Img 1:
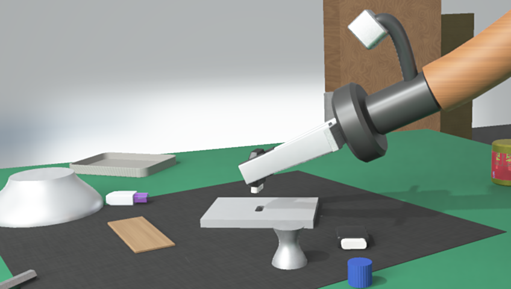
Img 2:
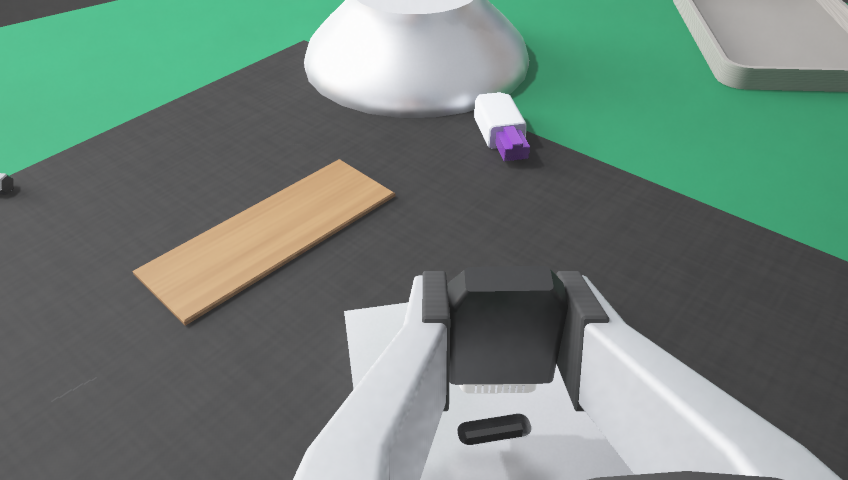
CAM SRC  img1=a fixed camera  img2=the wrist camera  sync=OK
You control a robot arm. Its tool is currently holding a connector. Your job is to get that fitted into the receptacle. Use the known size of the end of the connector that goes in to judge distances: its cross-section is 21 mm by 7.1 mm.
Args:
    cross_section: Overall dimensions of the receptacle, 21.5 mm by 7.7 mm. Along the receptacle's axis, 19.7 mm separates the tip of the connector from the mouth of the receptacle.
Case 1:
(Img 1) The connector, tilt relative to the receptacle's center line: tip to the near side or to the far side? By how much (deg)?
Far side, 2 degrees

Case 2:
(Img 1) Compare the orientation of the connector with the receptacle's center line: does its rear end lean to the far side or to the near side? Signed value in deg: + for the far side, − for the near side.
-2

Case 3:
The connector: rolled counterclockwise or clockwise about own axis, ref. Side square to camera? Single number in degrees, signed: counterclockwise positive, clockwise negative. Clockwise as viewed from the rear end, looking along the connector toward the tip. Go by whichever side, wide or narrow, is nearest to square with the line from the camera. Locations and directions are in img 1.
-19

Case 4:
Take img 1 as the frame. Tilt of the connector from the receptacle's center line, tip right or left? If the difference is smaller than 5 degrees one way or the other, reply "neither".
neither

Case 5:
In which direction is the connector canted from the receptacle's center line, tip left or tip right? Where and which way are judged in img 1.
Left

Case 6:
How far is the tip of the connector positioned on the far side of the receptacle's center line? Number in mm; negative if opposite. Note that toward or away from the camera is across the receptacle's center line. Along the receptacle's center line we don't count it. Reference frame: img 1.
0.5

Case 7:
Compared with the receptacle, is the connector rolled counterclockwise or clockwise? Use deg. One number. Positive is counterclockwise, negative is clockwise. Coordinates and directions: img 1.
-10

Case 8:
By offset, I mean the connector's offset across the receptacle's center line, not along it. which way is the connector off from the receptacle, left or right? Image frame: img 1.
left

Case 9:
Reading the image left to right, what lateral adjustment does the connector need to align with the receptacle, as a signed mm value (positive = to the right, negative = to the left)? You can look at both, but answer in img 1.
+1.9 mm
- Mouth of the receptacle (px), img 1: (259, 208)
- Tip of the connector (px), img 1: (257, 190)
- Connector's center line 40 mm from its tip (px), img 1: (257, 152)
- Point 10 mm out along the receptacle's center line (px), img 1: (259, 199)
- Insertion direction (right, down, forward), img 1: [0.04, 0.98, 0.18]
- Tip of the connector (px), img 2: (497, 382)
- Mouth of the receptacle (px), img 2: (494, 429)
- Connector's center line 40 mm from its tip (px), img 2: (507, 284)
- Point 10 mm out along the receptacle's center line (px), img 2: (496, 409)
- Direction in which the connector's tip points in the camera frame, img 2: [0.02, 0.71, 0.70]
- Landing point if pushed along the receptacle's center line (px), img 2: (493, 423)
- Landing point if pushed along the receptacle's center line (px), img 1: (257, 208)

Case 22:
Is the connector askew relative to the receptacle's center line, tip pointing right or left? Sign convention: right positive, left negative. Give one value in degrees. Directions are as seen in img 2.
0
